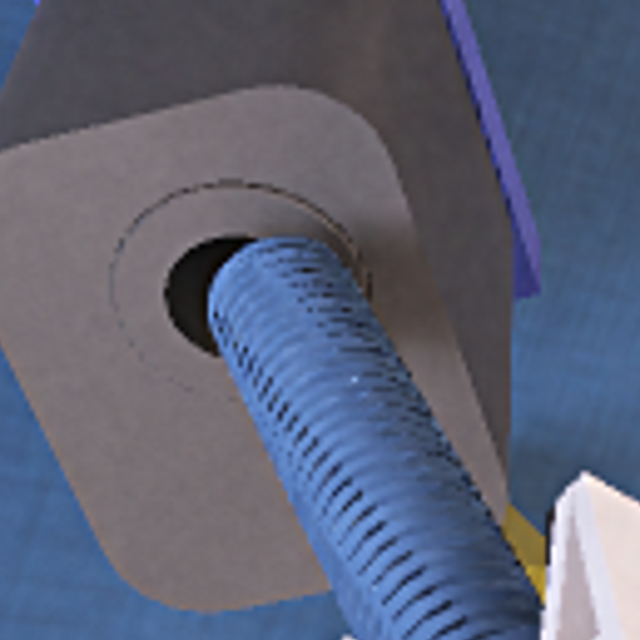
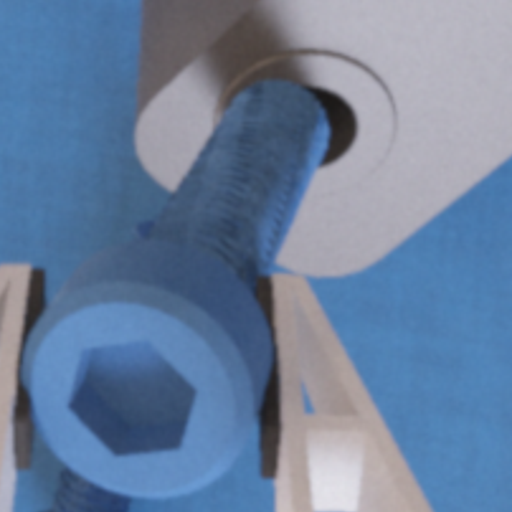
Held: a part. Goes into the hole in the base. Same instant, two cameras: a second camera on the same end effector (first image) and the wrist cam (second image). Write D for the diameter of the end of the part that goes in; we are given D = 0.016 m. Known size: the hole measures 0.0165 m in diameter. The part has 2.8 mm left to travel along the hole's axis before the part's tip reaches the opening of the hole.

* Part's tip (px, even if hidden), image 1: [277, 296]
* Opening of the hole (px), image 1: [240, 299]
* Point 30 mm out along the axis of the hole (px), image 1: [204, 475]
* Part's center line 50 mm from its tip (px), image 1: [427, 579]
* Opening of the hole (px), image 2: [304, 128]
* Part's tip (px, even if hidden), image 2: [277, 126]
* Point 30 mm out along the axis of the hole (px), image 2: [318, 258]
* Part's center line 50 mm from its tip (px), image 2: [205, 261]
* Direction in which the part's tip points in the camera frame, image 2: [0.28, -0.29, 0.92]
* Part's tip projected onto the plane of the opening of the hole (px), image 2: [276, 116]
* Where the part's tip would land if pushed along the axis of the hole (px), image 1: [280, 282]

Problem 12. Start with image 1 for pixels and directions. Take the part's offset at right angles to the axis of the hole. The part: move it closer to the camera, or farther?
Farther

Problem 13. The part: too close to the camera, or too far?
Too close

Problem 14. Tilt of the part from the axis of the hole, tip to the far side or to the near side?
Far side

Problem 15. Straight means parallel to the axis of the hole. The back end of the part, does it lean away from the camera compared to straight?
No

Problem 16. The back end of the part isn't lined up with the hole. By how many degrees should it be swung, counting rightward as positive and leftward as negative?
-20°

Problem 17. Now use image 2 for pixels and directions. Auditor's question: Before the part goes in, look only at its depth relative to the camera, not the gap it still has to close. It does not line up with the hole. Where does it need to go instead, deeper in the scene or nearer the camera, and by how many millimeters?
Deeper in the scene, 2.9 mm

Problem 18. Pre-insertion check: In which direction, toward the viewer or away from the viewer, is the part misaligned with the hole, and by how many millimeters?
Toward the viewer, 2.9 mm
